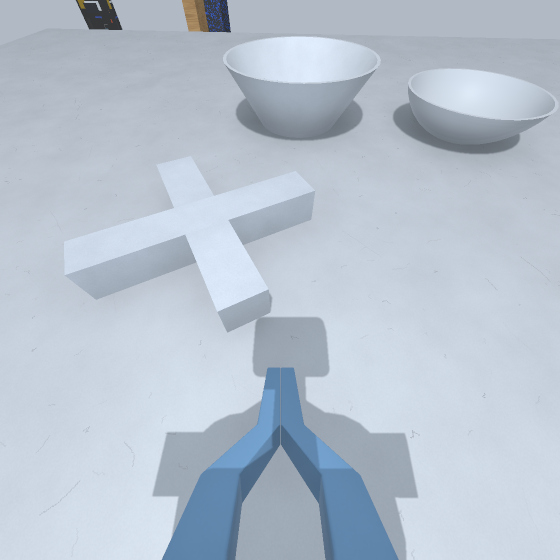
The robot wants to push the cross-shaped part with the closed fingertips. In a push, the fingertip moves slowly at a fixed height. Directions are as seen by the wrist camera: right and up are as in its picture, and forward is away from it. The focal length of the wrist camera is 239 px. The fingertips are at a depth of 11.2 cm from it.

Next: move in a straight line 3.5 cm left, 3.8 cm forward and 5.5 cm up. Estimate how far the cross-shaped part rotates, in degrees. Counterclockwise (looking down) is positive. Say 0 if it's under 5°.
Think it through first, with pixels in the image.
The push goes from (280, 376) to (224, 265).
In the image, it goes mostly up.
The center of mass is at (205, 229). Projected to the push's height, it's at (203, 222).
The push's line passes through the center of mass.
Pushing up, through the center of mass, slides it with almost no turn.
Answer: 0

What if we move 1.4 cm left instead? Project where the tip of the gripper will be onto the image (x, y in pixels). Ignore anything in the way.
(249, 376)
